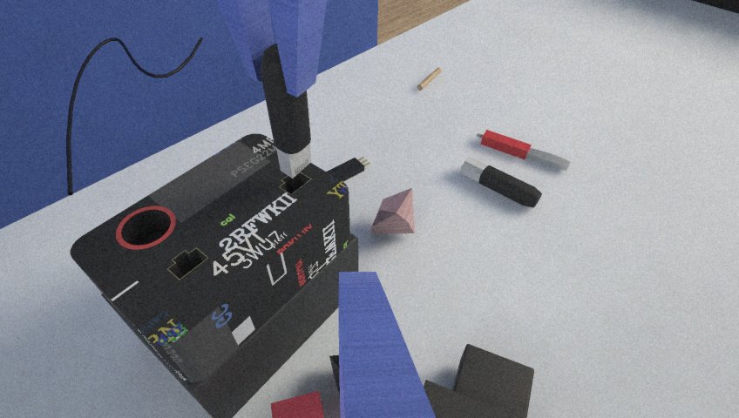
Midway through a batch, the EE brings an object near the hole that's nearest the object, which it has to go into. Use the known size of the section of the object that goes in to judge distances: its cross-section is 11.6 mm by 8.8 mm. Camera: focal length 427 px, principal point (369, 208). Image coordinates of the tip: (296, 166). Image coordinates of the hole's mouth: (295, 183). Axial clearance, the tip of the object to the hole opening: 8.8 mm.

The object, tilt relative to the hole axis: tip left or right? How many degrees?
0 deg
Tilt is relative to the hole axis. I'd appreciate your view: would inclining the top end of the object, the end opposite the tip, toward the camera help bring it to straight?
No
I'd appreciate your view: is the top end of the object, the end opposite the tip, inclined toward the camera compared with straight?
Yes
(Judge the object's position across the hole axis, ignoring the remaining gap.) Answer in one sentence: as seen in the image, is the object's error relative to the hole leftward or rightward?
Its error is rightward.
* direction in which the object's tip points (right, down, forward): [-0.05, 0.57, 0.82]
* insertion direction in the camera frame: [-0.01, 0.67, 0.74]
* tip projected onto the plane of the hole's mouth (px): (298, 181)
